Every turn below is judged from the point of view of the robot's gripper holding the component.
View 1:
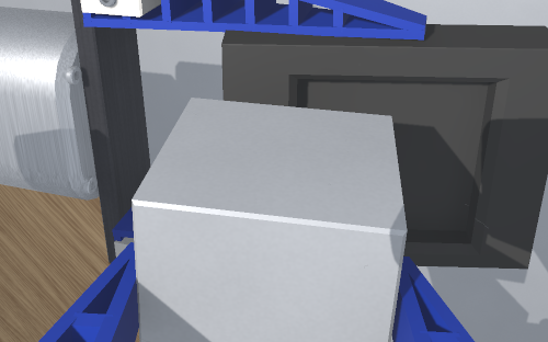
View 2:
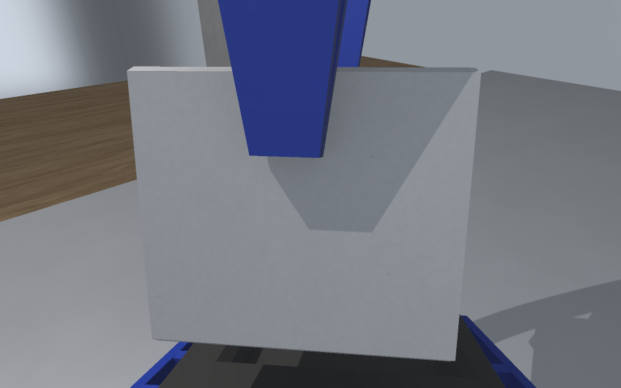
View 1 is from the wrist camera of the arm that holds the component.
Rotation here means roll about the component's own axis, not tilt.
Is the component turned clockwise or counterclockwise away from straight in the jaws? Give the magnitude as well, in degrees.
0°
